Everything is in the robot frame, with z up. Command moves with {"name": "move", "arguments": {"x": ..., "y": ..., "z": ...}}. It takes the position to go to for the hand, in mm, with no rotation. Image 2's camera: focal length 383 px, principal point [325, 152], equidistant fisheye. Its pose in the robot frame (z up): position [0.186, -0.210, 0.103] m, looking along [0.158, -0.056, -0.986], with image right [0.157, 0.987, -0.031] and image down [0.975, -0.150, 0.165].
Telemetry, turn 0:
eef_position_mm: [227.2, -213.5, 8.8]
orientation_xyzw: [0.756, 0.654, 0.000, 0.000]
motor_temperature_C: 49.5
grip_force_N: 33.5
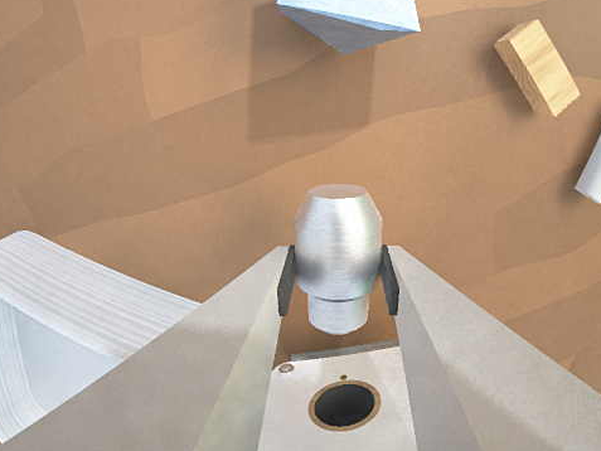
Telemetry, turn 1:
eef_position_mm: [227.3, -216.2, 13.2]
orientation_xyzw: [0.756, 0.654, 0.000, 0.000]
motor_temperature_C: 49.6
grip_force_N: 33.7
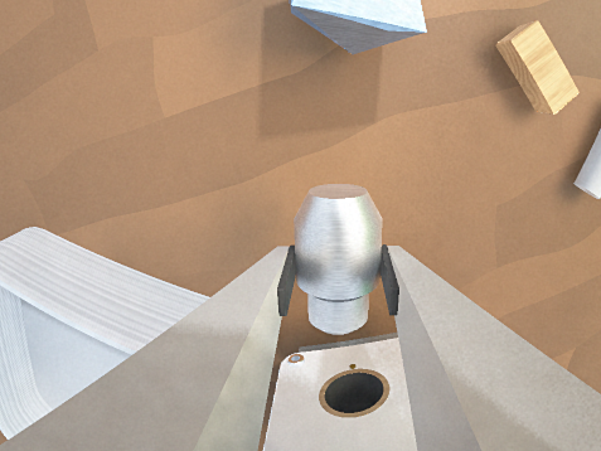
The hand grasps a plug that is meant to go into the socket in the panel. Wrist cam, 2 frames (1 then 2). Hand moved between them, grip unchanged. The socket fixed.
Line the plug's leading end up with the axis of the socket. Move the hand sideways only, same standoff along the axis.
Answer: {"name": "move", "arguments": {"x": 227.3, "y": -215.3, "z": 22.0}}

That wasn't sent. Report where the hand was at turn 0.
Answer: [227.2, -213.5, 8.8]
